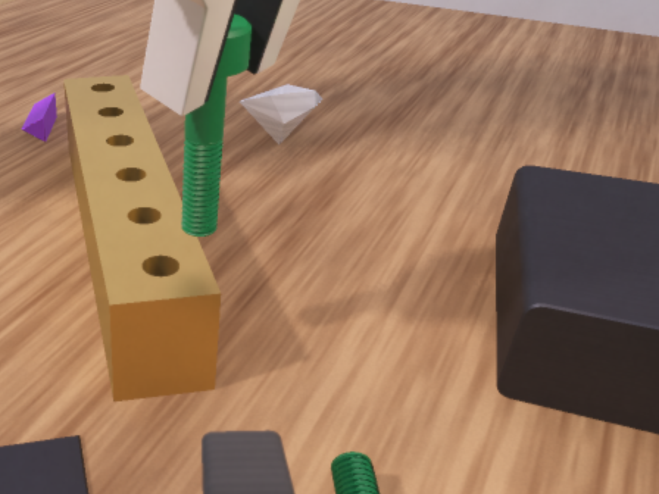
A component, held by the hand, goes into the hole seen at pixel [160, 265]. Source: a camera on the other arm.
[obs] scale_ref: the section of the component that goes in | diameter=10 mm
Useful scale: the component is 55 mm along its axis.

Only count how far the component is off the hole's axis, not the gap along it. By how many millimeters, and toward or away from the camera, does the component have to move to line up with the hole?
2.9 mm toward the camera.
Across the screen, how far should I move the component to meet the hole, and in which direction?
10.2 mm to the left
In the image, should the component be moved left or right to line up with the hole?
Left
